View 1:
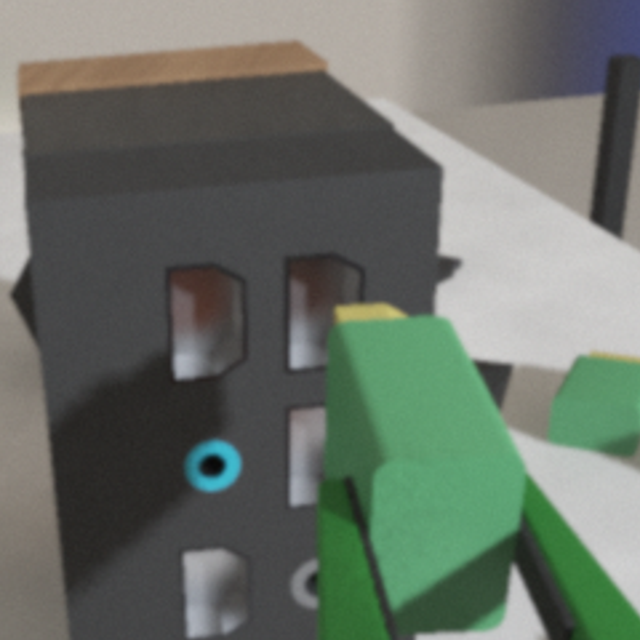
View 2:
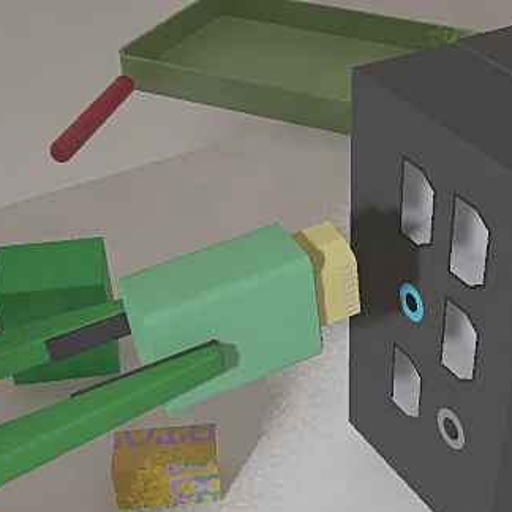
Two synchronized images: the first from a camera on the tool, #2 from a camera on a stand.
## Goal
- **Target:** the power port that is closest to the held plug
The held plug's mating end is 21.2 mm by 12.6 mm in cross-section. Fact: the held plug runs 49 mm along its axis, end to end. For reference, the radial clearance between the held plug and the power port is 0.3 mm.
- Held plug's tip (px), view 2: (345,272)
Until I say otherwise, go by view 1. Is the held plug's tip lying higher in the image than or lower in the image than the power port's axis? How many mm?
Higher, 4.9 mm
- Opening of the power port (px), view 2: (469,246)
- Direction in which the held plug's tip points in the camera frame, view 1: [0.01, -0.53, 0.85]
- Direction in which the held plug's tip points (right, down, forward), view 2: [0.88, -0.36, 0.31]
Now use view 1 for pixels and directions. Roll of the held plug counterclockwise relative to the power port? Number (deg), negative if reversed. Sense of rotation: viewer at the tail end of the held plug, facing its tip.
0
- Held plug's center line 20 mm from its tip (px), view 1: (396,428)
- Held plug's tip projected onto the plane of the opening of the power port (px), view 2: (470,228)
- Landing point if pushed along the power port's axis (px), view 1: (323,288)
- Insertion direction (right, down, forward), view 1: [-0.06, -0.45, 0.89]
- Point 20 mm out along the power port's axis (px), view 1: (349,353)
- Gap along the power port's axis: 36.0 mm
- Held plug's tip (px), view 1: (372,363)
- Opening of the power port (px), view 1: (324,313)
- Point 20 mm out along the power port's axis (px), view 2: (402,270)
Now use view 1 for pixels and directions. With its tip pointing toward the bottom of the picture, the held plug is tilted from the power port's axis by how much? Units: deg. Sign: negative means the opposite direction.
-5
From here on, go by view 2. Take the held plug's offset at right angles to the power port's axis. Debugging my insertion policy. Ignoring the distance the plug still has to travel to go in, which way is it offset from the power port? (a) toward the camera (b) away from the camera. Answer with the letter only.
a
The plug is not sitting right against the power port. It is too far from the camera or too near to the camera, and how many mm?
Too near to the camera, by 2.9 mm.
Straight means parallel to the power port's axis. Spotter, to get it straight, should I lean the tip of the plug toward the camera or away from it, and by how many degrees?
Away from the camera, 7°
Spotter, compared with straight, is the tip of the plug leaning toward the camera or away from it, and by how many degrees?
Toward the camera, 7°
